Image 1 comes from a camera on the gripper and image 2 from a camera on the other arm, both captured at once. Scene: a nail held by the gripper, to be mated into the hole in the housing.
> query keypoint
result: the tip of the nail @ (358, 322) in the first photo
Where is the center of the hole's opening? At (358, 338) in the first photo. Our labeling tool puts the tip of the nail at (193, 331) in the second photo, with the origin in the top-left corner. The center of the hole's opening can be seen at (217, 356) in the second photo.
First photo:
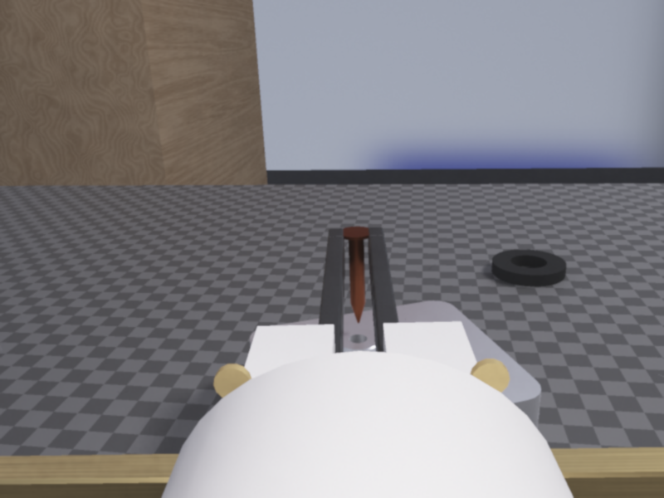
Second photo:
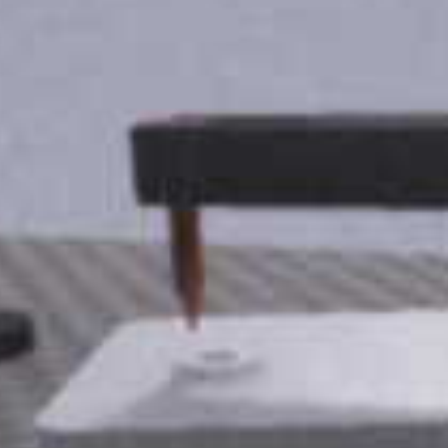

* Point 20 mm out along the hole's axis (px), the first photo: (356, 282)
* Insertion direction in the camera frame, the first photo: [0.04, 0.94, 0.34]
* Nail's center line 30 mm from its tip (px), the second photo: (177, 133)
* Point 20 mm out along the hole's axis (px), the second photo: (207, 227)
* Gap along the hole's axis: 4 mm
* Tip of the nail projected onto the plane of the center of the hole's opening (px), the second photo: (195, 355)
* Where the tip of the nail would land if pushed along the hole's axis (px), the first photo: (358, 332)
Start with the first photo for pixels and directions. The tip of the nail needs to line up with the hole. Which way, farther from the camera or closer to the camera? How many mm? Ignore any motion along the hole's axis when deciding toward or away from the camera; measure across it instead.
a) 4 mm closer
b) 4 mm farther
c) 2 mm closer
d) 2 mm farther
a
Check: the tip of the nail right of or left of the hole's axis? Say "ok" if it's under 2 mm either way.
ok
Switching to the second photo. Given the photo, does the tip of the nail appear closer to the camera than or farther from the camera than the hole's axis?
Farther
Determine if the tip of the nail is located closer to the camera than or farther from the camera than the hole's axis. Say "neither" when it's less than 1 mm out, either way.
Farther
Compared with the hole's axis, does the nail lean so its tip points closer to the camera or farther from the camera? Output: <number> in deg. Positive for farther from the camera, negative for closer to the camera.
0
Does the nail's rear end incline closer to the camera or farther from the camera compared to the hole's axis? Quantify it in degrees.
0°
